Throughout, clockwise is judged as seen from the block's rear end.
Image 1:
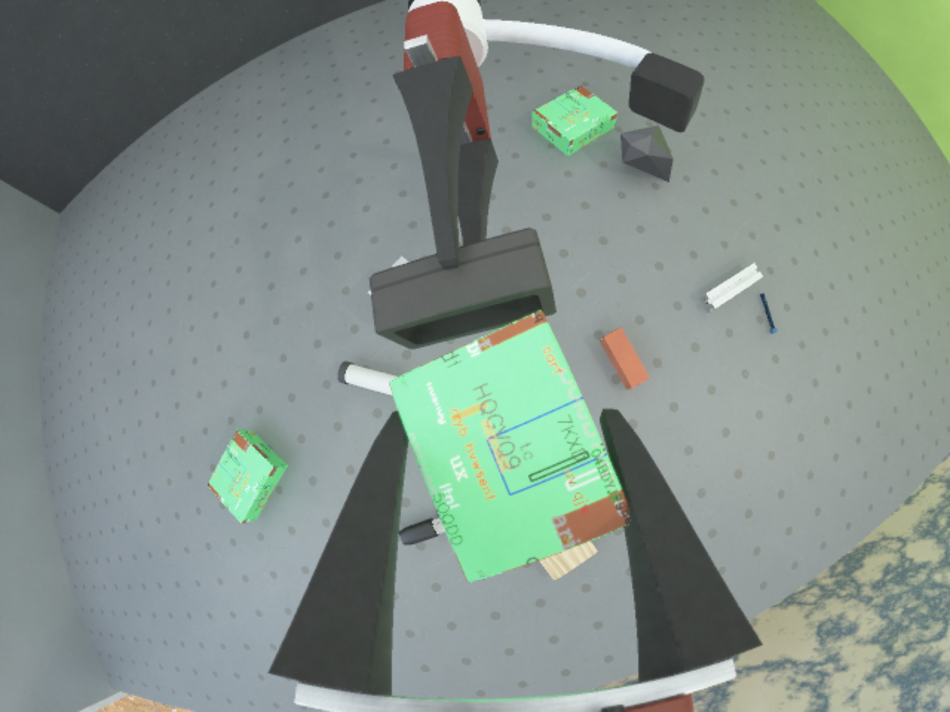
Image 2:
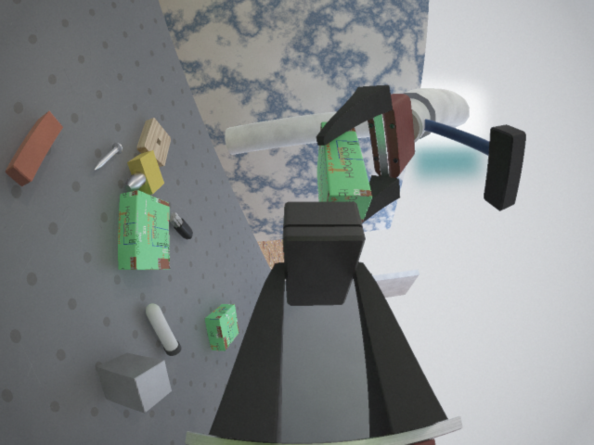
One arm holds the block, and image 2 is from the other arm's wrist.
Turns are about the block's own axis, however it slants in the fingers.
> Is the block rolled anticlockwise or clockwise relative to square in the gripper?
Anticlockwise
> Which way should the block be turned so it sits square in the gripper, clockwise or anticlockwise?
Clockwise
